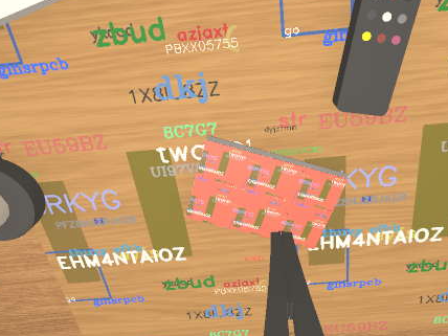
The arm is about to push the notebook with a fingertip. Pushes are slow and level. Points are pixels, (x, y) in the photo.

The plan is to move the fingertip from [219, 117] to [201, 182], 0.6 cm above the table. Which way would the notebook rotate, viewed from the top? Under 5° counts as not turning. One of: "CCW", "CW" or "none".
CCW
